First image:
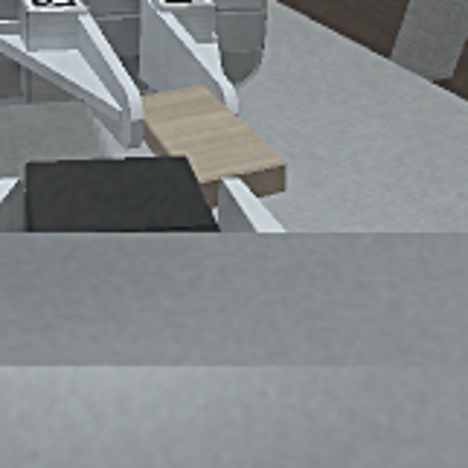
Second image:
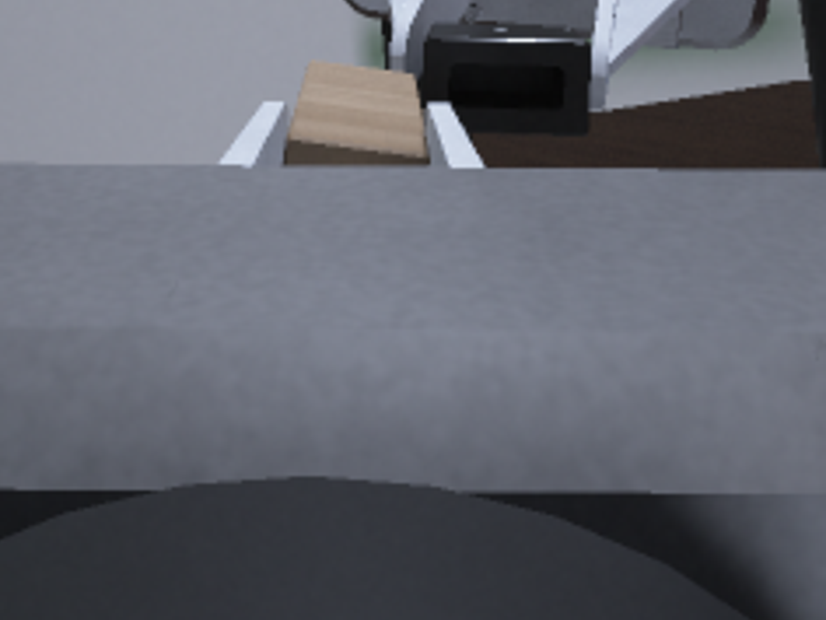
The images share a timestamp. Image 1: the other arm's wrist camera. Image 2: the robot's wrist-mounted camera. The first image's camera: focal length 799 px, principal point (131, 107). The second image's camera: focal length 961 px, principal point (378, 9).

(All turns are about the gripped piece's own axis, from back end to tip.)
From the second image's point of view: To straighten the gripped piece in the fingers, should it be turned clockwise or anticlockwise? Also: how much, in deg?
7° anticlockwise
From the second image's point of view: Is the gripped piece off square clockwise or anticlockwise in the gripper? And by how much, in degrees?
7° clockwise
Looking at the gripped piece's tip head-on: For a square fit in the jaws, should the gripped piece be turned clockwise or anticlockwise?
clockwise
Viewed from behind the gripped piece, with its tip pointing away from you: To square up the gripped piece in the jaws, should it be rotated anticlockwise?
yes
